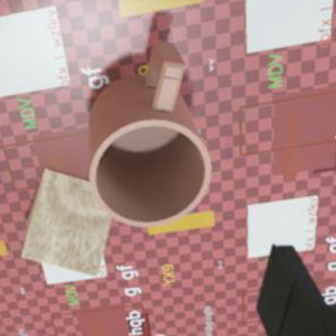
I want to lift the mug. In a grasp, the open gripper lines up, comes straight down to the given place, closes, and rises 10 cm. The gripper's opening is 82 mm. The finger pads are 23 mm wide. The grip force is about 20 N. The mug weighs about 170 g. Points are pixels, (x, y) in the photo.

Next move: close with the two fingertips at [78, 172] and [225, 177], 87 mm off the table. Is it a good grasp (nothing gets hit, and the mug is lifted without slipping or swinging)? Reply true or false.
false
